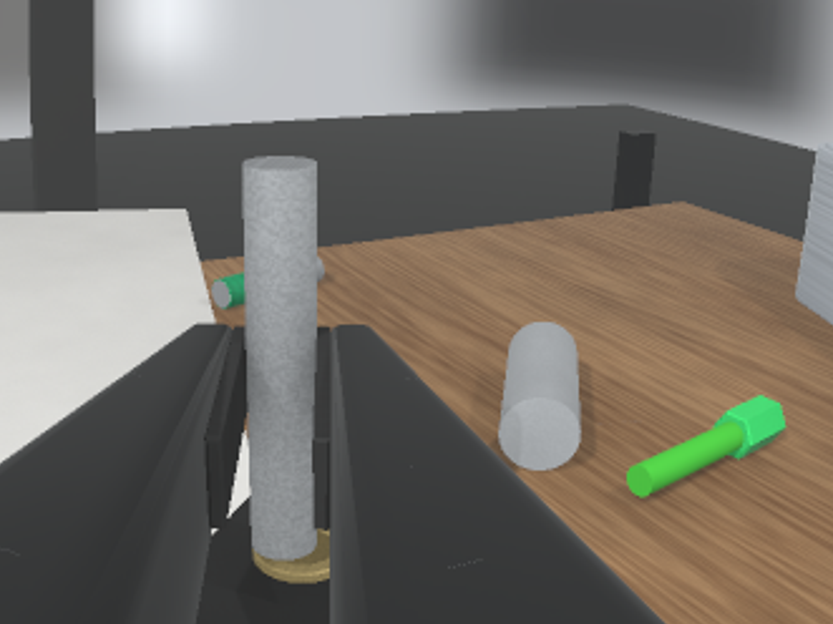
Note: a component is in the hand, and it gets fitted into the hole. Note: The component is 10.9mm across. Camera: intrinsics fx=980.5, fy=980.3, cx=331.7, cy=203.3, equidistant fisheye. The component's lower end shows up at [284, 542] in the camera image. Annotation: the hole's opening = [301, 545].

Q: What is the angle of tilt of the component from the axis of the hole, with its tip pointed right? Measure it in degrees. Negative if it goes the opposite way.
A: 1

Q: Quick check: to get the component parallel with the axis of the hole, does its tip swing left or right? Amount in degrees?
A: left, 1°
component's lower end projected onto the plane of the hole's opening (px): [284, 543]
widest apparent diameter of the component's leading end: 65 px
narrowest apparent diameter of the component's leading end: 35 px

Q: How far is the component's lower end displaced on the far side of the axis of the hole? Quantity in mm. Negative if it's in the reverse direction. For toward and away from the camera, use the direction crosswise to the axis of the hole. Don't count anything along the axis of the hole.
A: 0
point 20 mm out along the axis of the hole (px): [303, 442]

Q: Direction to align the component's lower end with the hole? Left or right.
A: right
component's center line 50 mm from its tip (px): [280, 257]
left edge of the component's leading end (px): [251, 542]
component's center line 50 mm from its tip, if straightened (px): [287, 259]
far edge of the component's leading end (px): [284, 525]
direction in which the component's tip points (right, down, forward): [-0.01, 0.97, 0.23]
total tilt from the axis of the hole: 2°
